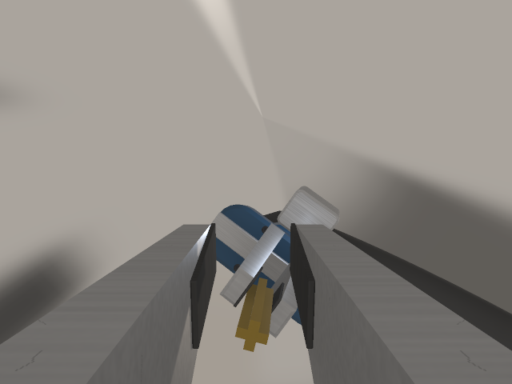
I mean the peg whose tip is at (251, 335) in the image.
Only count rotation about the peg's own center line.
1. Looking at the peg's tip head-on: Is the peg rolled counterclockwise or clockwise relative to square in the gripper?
Counterclockwise

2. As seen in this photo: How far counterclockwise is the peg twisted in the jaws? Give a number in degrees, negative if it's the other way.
+22

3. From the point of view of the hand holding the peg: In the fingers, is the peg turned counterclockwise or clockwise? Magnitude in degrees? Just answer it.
22 degrees clockwise
